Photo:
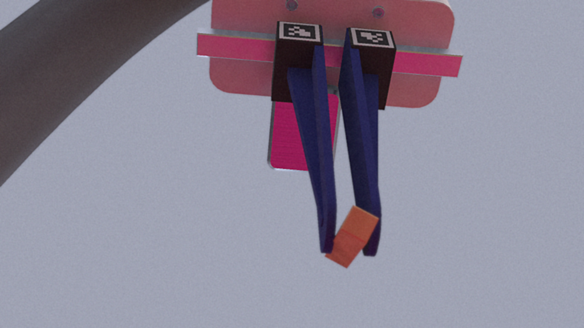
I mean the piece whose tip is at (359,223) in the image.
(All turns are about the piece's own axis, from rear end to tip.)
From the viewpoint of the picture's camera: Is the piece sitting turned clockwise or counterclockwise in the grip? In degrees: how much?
Clockwise, 25°
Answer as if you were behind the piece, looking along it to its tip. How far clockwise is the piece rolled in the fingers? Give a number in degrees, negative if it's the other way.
-25
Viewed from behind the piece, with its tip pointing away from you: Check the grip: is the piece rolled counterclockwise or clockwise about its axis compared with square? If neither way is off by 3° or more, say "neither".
Counterclockwise
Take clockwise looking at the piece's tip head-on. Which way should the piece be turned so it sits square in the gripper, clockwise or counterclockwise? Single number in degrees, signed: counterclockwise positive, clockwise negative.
25
